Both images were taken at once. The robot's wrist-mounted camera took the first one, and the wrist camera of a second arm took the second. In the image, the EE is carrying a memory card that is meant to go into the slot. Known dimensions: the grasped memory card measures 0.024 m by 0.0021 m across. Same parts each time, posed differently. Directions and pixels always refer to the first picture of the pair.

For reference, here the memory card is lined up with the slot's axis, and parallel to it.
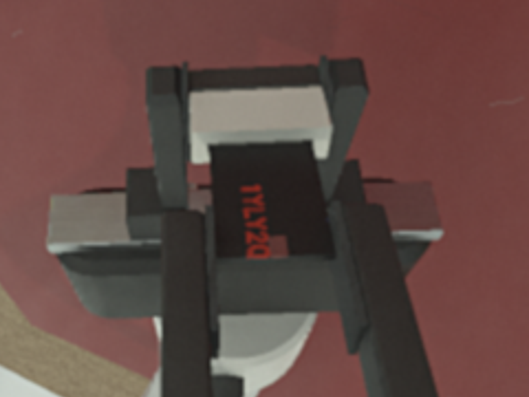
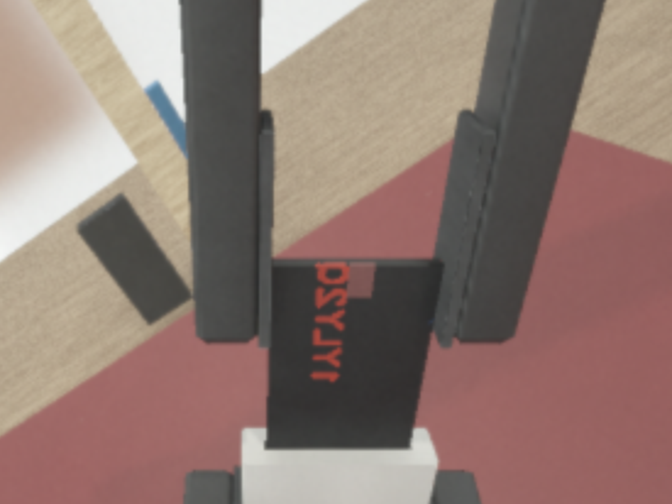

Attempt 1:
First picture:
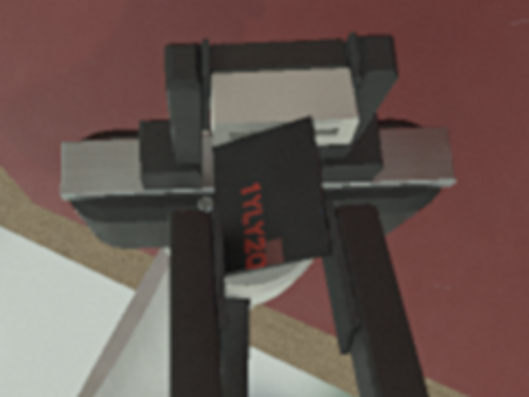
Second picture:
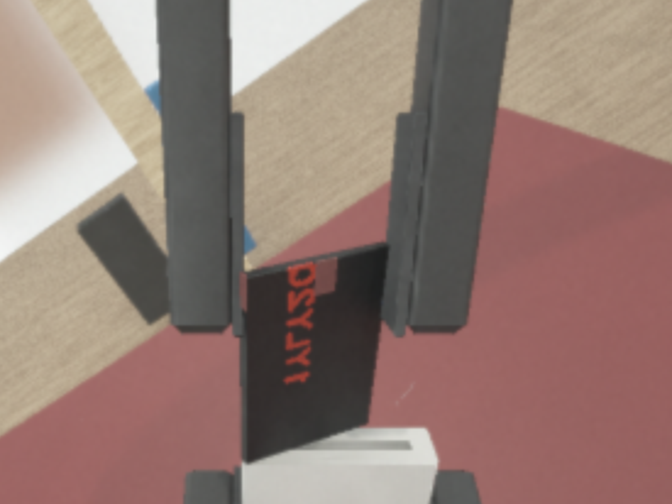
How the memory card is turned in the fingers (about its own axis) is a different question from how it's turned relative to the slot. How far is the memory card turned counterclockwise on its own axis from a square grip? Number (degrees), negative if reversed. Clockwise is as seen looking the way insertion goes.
28

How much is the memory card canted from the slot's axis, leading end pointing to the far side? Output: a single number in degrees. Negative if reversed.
0

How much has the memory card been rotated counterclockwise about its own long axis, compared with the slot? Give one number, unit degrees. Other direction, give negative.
28

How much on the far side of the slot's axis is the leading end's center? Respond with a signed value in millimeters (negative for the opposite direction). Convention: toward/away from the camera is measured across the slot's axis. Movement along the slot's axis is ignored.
-1.7

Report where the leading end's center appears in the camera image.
[261, 132]

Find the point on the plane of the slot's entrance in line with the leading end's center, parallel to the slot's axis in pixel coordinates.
[261, 132]

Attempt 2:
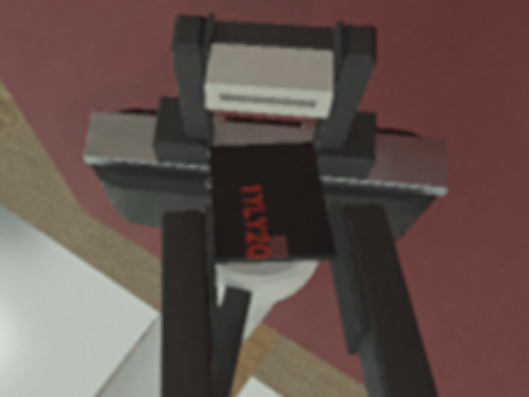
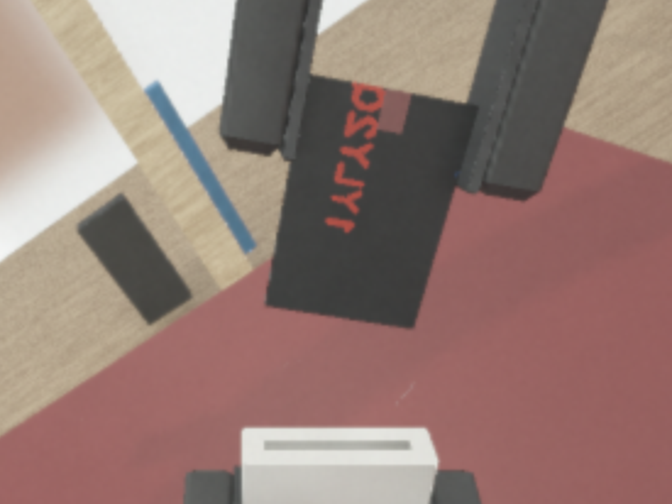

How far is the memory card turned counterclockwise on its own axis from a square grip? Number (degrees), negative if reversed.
0

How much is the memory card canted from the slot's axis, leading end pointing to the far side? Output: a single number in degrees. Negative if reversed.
9

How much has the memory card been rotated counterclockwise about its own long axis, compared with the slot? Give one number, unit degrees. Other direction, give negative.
0

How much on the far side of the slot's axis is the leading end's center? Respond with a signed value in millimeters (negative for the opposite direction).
-7.4

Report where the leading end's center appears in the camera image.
[260, 145]

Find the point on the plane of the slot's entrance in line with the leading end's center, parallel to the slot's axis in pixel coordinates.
[266, 81]

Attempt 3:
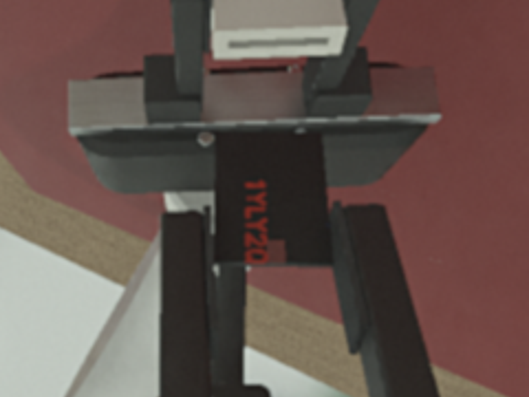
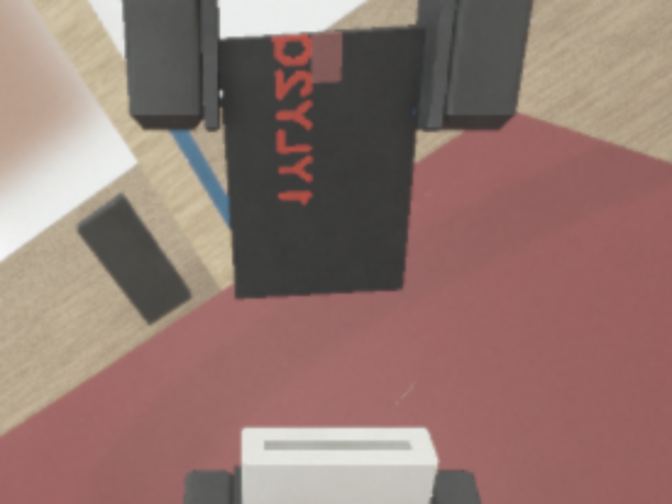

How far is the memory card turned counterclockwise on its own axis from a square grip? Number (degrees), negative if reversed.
0

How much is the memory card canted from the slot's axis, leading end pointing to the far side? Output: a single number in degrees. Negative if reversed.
2

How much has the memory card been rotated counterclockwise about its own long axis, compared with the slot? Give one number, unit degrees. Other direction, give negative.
0

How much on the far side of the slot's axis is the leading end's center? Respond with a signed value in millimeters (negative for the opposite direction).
-1.4

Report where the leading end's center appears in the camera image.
[268, 134]

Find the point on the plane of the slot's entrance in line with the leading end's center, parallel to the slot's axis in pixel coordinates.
[258, 42]

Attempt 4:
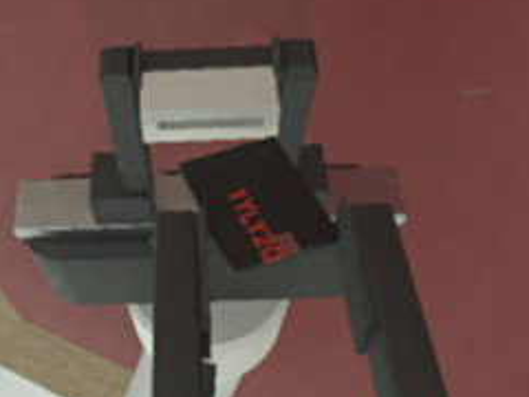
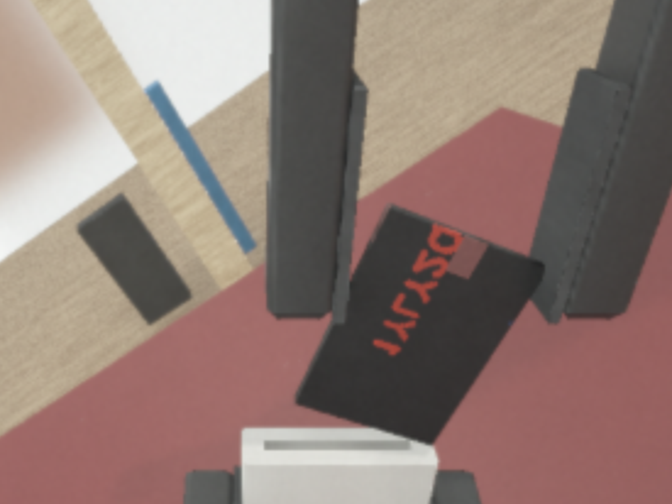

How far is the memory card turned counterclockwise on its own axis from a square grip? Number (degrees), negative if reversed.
0

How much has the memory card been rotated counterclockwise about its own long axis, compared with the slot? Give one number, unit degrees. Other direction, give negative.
0

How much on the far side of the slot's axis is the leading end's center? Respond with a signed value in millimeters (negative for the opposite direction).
2.8

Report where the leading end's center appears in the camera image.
[225, 151]

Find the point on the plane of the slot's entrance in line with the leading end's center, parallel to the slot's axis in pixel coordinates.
[224, 131]

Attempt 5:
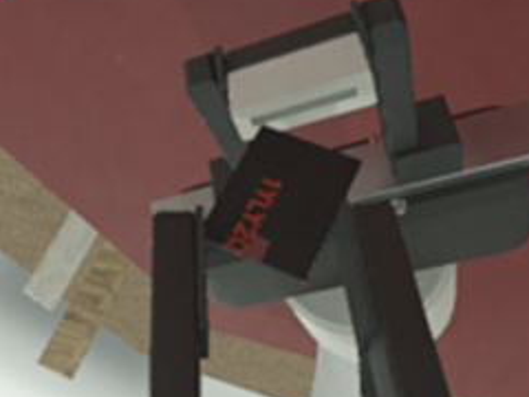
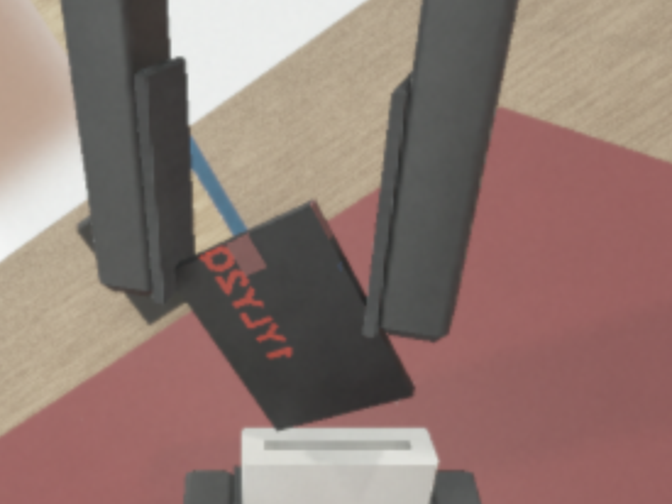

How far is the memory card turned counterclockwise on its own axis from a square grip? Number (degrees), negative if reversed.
3

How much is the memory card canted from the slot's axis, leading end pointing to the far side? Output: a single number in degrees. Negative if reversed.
-1

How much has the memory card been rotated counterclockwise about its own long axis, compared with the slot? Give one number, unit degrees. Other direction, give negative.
-19

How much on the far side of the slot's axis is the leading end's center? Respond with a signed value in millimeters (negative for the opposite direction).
3.0

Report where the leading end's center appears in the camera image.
[310, 143]

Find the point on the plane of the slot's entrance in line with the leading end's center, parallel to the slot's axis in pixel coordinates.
[305, 116]
